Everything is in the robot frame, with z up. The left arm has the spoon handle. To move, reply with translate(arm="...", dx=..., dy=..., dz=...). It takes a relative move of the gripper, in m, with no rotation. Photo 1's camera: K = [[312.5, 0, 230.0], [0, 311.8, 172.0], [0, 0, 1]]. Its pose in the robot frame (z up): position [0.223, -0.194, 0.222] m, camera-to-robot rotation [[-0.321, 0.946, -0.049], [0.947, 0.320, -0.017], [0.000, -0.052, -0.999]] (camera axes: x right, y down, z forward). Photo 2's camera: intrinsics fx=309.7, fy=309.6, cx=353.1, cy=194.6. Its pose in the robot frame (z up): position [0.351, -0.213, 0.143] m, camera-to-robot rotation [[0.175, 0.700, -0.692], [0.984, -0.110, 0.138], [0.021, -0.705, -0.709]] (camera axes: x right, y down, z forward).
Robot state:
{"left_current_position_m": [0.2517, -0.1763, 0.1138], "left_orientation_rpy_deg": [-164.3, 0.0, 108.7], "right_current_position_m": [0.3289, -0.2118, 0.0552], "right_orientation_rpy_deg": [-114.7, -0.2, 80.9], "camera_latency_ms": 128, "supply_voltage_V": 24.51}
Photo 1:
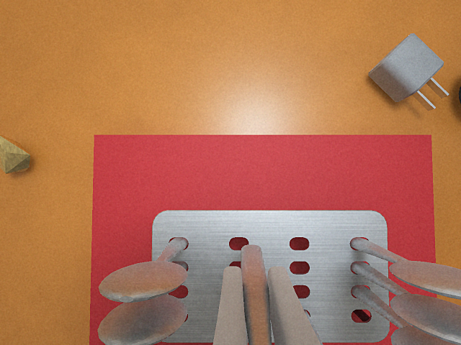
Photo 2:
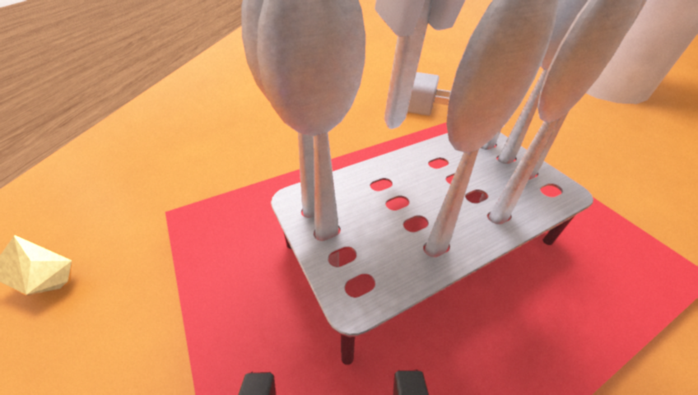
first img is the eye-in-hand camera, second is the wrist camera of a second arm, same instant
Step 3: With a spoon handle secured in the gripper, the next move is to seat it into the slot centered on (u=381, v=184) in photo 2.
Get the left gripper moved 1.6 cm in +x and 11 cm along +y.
translate(arm="left", dx=0.0160, dy=0.1100, dz=0.0000)

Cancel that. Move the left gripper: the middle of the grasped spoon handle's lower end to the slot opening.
translate(arm="left", dx=0.0044, dy=-0.0037, dz=-0.0282)
